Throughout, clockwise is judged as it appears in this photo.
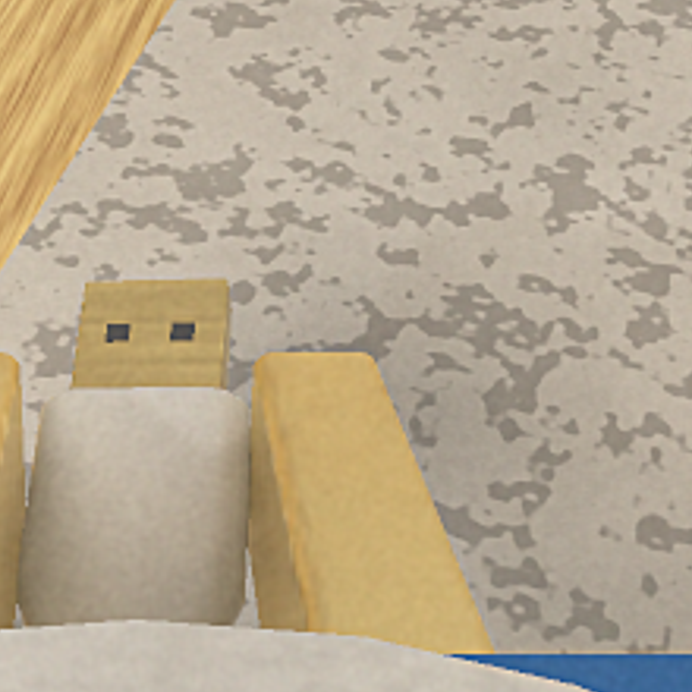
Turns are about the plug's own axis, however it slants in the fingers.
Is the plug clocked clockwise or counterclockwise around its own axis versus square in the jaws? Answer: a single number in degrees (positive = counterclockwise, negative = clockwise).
8
